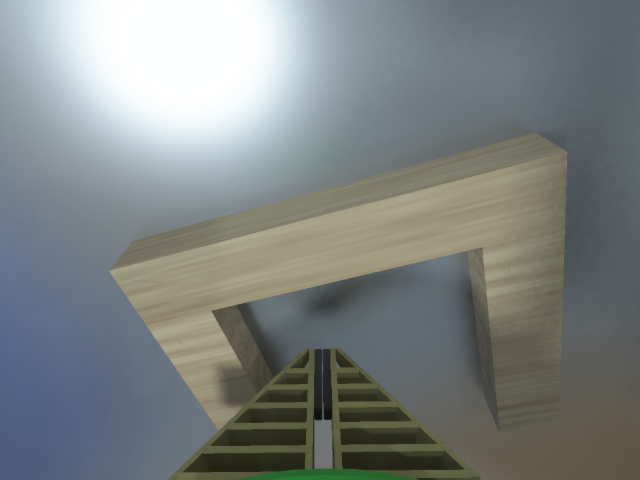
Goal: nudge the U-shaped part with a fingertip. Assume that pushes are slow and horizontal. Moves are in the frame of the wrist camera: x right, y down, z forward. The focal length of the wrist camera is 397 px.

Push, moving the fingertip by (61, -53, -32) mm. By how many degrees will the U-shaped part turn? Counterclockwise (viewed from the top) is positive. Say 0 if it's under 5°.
0
